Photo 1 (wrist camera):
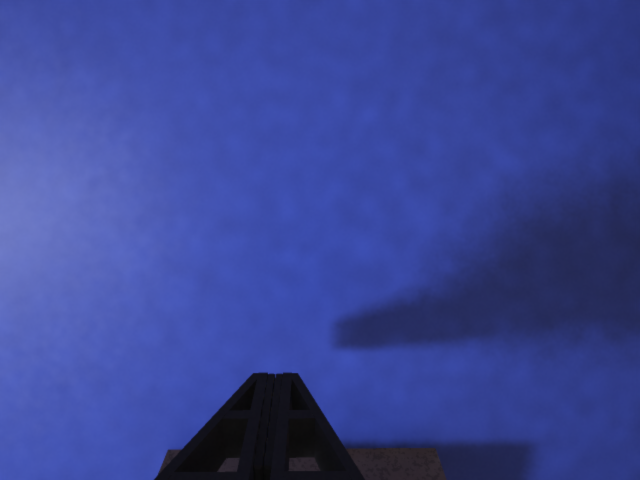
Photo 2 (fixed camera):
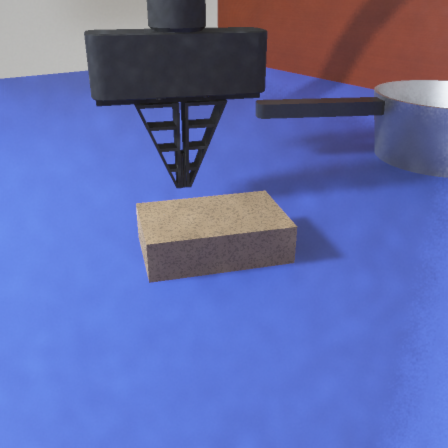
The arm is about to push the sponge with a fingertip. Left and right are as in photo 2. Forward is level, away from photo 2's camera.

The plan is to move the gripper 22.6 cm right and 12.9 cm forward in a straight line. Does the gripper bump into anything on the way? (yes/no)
yes
